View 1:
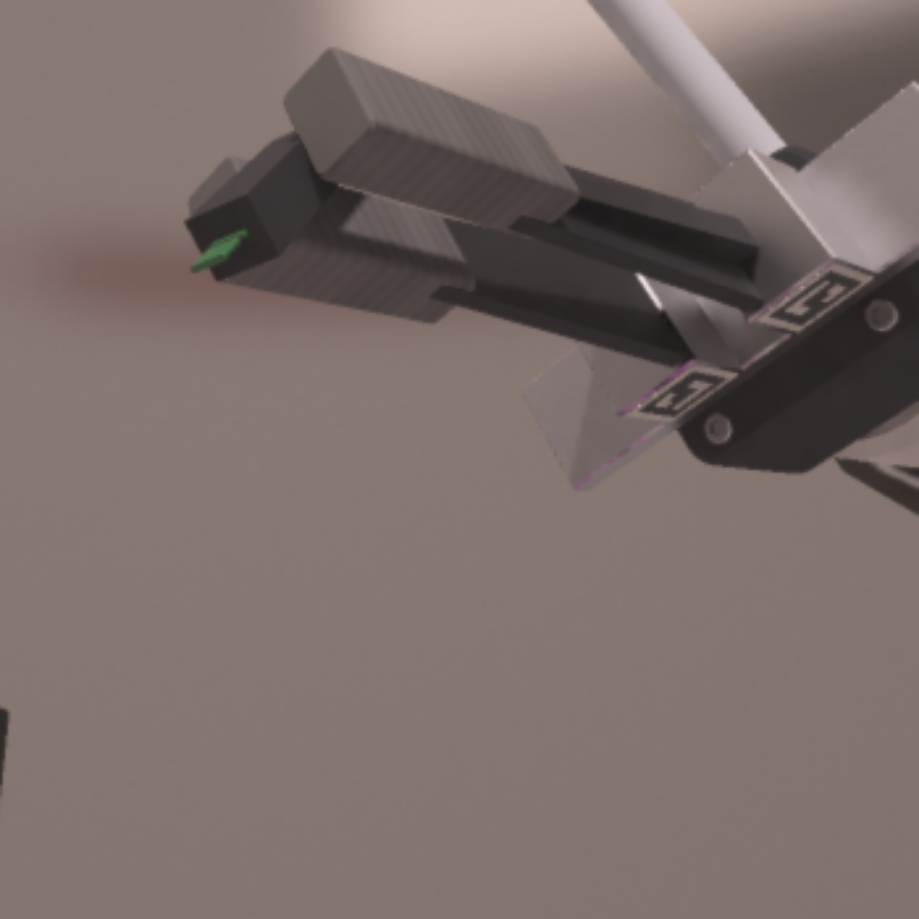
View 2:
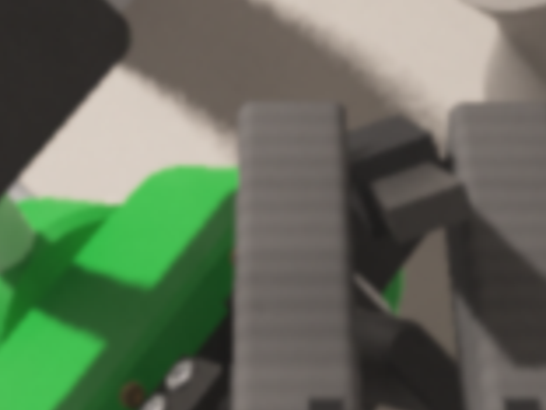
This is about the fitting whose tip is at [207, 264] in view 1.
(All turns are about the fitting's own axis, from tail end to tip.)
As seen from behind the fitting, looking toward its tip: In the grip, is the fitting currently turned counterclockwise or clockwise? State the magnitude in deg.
counterclockwise, 20°
